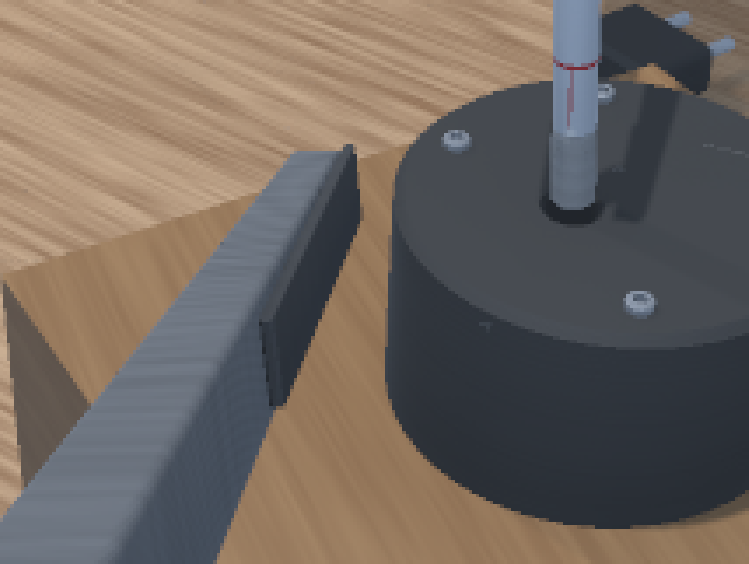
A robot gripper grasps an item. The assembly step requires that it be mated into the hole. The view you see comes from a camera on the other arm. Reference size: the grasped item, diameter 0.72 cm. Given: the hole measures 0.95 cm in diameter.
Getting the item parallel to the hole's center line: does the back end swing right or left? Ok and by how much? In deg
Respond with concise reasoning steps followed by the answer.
Leading end at [573, 201]
30 mm back along its center line: [576, 40]
If it were straight, that would be at [591, 42]
The difference has a component of 15.3 px left
At about 6.54 px/mm, that's 15.3 / 6.54 = 2.3 mm
Its back end leans asin(2.3 / 30) = 4° that way, so its leading end points right
=> Right, 4°
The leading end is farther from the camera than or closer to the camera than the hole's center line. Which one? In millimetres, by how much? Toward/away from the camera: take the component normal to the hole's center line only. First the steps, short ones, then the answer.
Leading end at [573, 201], hole at [572, 206]
Gap along the axis ≈ 0.4 mm
Pushed straight in, it lands at [573, 202]
Its miss has a component of 3.2 px farther from the camera
Scale that way ≈ 3.64 px/mm
Offset = 3.2 / 3.64 = 0.9 mm
=> Farther, 0.9 mm
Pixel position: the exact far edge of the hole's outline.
[574, 189]
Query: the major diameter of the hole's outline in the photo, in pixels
59 px
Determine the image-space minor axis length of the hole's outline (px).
35 px
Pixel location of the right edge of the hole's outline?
[601, 209]
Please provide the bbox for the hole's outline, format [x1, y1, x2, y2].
[543, 188, 601, 223]
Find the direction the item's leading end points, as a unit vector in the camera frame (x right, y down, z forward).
[-0.04, 0.87, 0.49]
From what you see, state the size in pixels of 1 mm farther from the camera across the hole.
3.7
